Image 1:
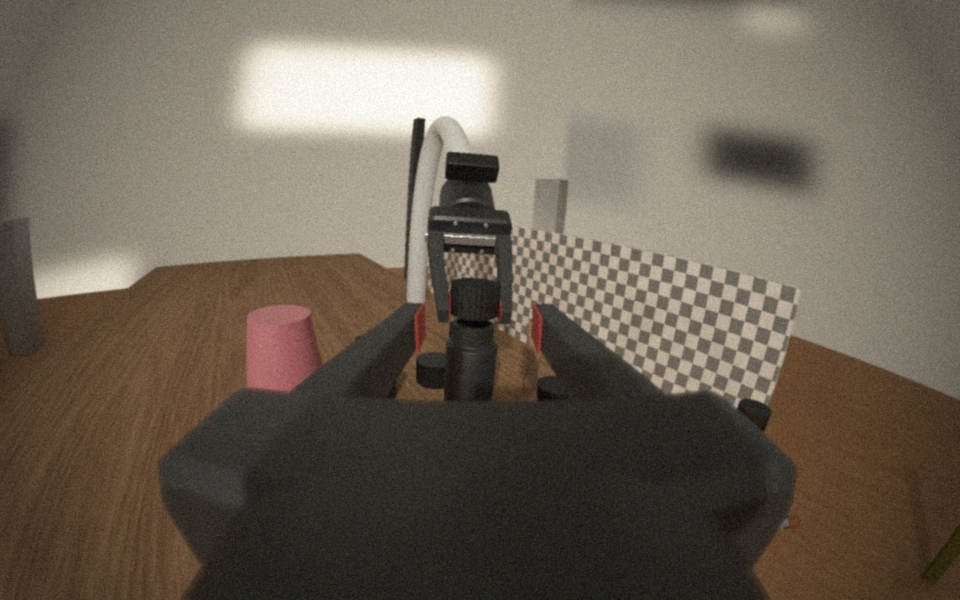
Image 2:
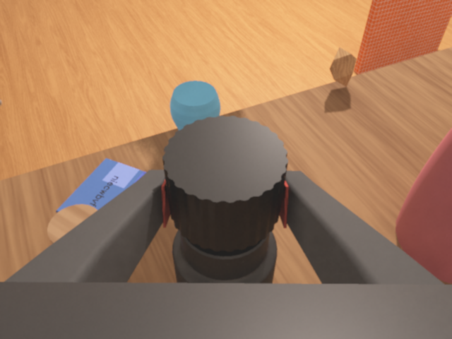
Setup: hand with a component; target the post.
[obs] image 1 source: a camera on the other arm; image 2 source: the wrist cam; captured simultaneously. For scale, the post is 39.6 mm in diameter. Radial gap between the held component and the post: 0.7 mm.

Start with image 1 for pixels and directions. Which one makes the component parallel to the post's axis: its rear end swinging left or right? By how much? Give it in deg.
0°
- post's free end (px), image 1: [473, 322]
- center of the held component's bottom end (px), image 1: [474, 313]
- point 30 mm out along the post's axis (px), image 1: [475, 291]
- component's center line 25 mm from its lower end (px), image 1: [475, 286]
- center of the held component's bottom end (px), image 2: [225, 204]
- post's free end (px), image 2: [224, 218]
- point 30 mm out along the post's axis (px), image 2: [225, 169]
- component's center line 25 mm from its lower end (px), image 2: [225, 161]
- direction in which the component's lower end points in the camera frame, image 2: [-0.01, 0.70, 0.71]
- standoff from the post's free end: 9.4 mm
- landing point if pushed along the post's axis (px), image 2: [224, 218]
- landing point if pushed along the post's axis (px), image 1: [473, 322]
